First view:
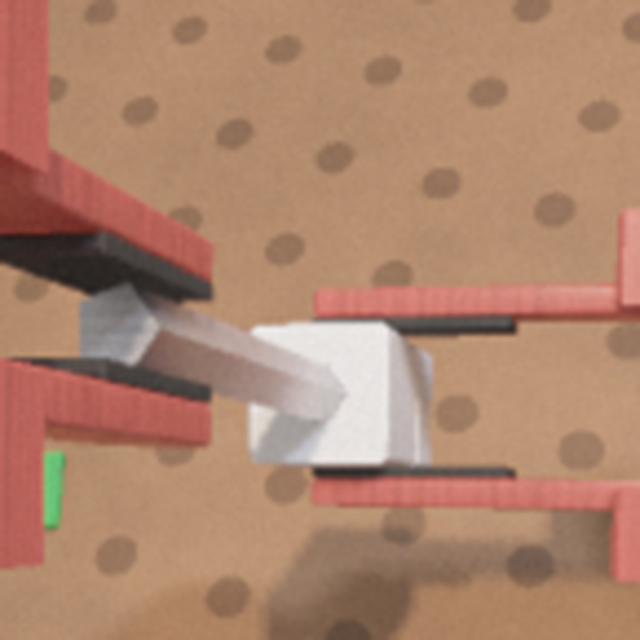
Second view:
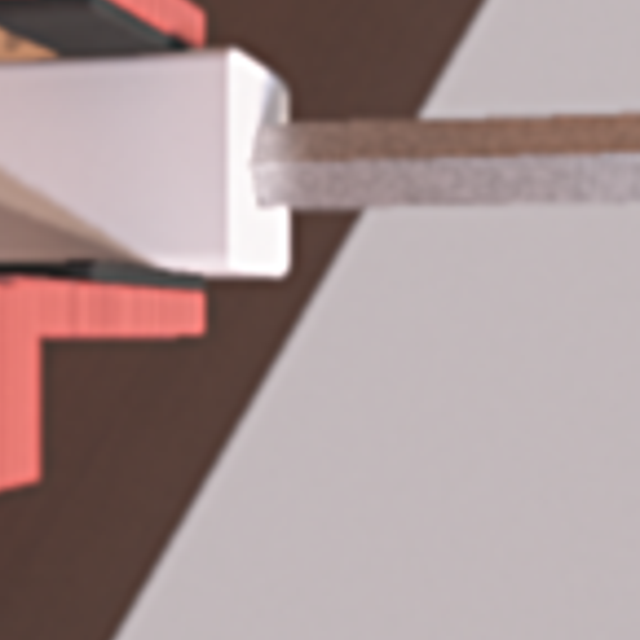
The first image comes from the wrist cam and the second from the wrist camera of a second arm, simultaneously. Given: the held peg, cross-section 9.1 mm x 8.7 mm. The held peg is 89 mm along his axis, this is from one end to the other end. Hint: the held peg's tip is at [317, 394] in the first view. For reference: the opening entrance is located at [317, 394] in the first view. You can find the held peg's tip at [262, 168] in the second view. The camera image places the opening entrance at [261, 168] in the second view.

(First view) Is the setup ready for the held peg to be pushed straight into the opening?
Yes. It's lined up and straight, so guide it straight in.
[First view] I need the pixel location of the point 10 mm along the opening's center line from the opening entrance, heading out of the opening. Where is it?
[302, 389]
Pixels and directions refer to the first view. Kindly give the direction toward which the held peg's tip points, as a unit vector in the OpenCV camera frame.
[0.23, -0.01, 0.97]
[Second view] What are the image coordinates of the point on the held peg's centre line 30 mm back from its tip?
[544, 161]
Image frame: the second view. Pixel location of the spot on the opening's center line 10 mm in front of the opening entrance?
[352, 166]
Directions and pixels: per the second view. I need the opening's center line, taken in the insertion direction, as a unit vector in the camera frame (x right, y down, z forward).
[-0.97, 0.00, 0.23]
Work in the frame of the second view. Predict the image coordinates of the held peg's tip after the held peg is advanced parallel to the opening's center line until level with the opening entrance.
[261, 168]
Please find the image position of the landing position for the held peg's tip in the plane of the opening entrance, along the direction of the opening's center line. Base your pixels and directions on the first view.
[317, 394]
